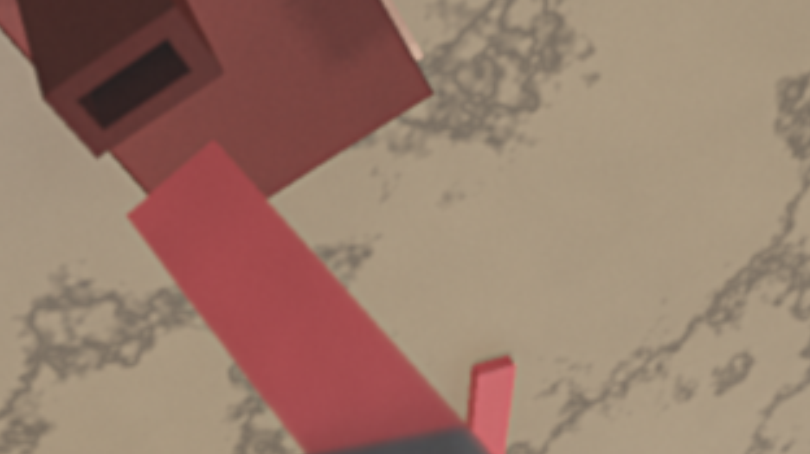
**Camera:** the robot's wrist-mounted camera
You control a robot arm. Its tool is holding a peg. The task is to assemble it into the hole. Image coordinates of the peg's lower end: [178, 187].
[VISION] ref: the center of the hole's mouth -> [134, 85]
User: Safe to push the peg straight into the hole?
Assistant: Not yet. Tilt the peg's tail end 12 degrees left and 5 degrees to the near side, pivoting on its tip. Move the peg 0.09 cm to the near side. Then slide it straight in.

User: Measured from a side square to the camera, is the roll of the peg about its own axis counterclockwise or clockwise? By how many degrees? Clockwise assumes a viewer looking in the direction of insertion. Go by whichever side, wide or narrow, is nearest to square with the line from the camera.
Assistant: 2 degrees counterclockwise
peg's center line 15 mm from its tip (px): [268, 297]
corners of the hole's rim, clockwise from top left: [75, 100], [167, 37], [192, 71], [103, 131]
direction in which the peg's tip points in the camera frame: [-0.56, -0.65, 0.51]
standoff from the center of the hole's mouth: 1.53 cm
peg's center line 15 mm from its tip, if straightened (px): [226, 306]
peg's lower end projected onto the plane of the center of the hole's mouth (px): [140, 91]
